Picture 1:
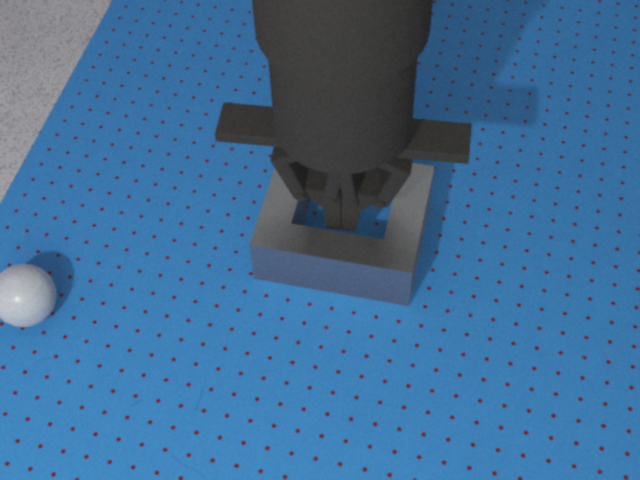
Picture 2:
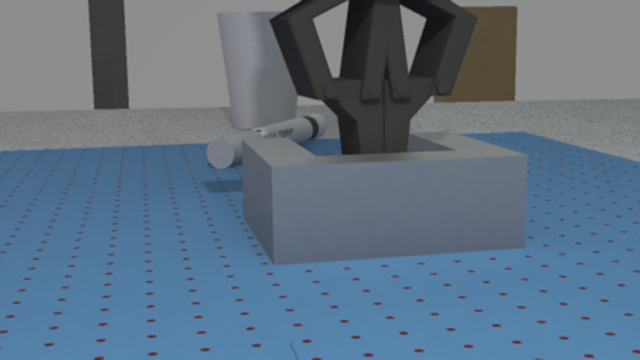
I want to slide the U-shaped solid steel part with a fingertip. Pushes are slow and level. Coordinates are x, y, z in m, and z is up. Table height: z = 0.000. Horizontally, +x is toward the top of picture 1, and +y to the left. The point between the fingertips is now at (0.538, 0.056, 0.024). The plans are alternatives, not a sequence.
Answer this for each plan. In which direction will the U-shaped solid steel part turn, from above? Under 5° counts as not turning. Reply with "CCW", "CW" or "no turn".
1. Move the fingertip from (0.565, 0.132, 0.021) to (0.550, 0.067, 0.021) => CW
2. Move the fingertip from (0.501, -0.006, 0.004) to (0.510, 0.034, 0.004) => CW
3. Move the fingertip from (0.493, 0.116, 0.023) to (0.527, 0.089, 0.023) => CW
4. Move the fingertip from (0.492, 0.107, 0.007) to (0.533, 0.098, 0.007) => CW
